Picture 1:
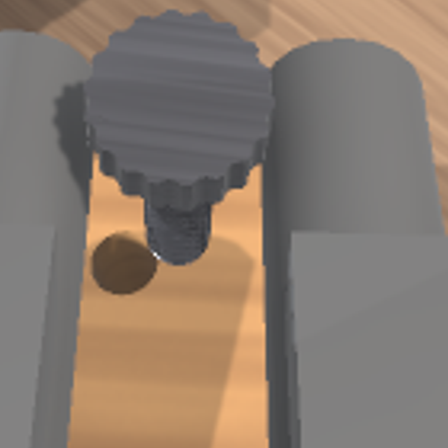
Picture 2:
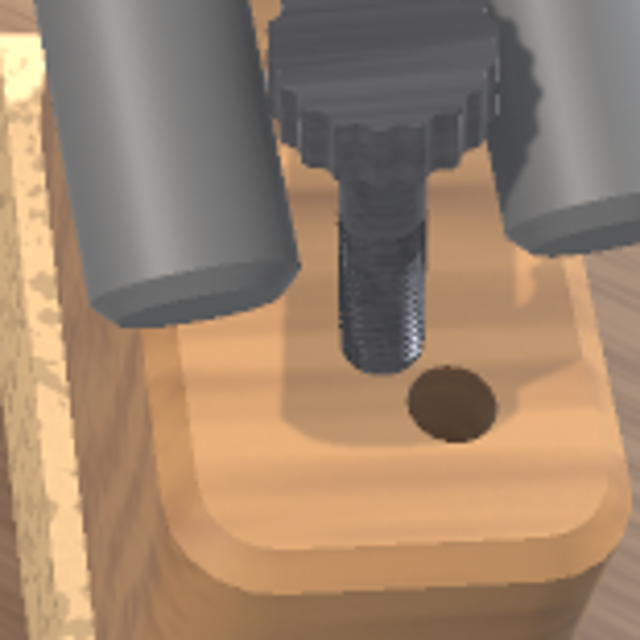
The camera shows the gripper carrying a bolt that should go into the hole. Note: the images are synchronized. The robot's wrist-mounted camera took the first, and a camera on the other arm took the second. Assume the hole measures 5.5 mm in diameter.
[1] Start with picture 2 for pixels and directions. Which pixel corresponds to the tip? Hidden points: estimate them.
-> (382,343)
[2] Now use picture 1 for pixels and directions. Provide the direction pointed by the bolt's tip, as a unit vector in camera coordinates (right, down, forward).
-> [0.01, 0.50, 0.87]
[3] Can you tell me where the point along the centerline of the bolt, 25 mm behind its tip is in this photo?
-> (178,104)
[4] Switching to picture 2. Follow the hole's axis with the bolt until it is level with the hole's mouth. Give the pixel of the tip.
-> (364,402)
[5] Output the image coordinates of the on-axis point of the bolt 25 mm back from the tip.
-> (382,61)
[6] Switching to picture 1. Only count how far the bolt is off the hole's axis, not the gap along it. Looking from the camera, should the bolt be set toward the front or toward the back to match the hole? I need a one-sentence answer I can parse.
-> It should be set toward the back.
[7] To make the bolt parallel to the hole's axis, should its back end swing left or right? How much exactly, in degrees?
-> left, 5.8°
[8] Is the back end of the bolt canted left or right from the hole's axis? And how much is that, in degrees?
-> right, 5.8°
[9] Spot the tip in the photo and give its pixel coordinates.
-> (177,235)
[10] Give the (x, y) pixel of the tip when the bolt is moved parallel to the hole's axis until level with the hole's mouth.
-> (189,270)
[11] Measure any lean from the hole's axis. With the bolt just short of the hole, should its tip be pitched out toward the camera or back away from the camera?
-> Out toward the camera
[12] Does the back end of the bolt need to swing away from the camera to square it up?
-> Yes
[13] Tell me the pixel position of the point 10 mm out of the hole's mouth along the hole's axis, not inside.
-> (102,209)
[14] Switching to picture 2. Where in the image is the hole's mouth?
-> (452,404)
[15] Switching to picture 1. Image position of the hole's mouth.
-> (124,262)
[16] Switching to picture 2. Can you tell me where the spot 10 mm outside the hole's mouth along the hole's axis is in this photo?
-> (483,314)
